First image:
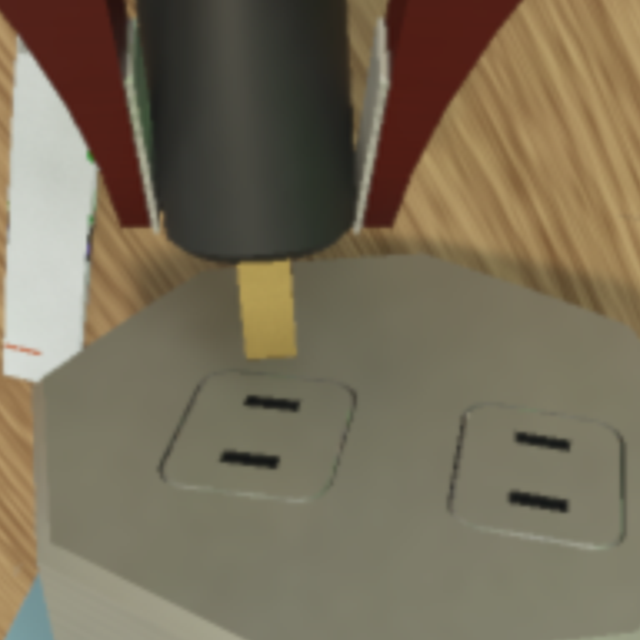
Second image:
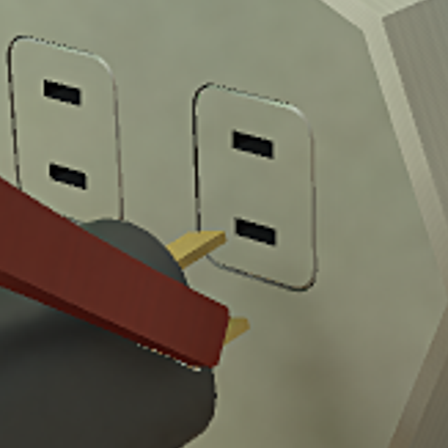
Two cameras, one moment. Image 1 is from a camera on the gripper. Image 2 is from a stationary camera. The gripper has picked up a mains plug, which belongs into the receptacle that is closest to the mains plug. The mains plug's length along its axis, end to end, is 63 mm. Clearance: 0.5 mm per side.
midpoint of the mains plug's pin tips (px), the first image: [271, 334]
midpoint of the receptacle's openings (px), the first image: [261, 430]
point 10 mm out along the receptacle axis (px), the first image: [259, 365]
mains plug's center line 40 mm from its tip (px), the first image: [245, 38]
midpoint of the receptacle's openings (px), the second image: [254, 188]
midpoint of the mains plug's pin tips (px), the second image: [221, 279]
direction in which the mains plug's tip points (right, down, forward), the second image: [0.62, -0.47, 0.63]
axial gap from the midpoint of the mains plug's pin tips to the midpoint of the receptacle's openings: 8.4 mm
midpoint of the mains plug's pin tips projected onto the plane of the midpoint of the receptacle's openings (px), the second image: [261, 259]
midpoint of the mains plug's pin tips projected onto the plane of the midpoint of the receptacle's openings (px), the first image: [272, 386]

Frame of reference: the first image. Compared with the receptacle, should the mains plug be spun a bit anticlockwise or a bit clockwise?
clockwise

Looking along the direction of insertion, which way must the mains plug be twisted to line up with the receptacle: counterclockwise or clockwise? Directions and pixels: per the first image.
clockwise

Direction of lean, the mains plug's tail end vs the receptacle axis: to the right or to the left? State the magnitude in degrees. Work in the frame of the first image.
left, 3.1°

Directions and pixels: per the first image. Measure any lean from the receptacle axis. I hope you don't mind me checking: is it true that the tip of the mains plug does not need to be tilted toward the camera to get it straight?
Yes

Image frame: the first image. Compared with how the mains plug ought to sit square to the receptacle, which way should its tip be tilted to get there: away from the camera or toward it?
Away from the camera

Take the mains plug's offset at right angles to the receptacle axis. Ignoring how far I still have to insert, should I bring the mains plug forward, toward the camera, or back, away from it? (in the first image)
I should bring it forward.

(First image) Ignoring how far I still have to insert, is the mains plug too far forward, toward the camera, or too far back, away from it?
It's too far back.

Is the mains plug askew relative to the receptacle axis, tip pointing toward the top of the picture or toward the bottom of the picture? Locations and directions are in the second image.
up

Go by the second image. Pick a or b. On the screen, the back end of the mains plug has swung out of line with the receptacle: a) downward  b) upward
a
